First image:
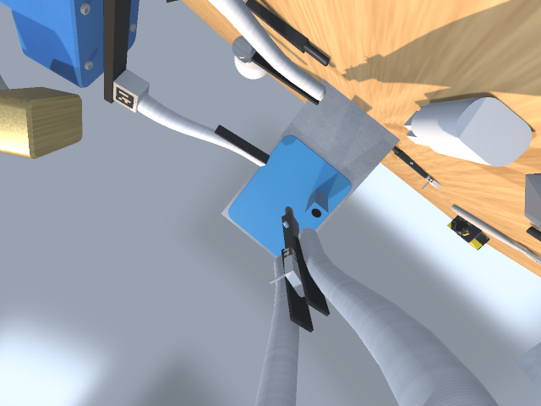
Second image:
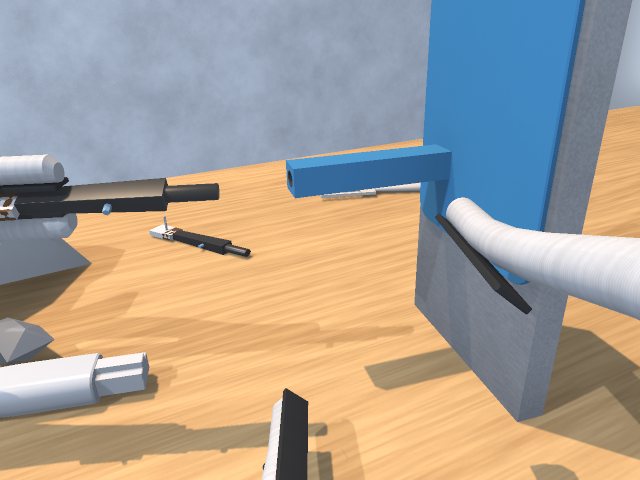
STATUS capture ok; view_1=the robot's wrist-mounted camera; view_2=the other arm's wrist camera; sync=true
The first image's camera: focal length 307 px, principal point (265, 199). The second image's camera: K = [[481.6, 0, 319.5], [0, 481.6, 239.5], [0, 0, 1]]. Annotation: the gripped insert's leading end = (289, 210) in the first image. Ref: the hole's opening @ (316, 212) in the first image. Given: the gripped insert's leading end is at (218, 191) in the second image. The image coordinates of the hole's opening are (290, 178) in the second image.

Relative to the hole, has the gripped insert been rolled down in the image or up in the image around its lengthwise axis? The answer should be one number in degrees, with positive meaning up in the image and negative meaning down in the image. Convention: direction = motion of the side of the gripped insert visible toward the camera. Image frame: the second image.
-21
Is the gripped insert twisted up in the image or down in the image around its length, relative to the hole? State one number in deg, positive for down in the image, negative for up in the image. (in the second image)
21
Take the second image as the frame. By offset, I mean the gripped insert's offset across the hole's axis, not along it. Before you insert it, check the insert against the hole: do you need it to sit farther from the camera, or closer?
Farther
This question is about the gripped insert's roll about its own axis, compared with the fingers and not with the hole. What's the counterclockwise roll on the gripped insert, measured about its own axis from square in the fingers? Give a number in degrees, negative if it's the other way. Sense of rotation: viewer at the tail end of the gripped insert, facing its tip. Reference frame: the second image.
-21
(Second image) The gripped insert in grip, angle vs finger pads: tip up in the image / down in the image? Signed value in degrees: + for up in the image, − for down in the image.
-1
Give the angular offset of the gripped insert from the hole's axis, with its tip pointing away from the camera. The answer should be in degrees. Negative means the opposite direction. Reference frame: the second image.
-11
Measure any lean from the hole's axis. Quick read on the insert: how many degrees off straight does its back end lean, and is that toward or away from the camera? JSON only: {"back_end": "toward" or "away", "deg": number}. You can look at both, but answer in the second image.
{"back_end": "away", "deg": 11}
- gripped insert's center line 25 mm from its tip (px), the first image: (291, 229)
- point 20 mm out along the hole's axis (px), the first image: (315, 221)
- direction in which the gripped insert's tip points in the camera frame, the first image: [0.04, -0.32, 0.95]
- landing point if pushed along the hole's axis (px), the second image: (301, 181)
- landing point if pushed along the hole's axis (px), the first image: (293, 201)
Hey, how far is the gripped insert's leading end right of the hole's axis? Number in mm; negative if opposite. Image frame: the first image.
-14
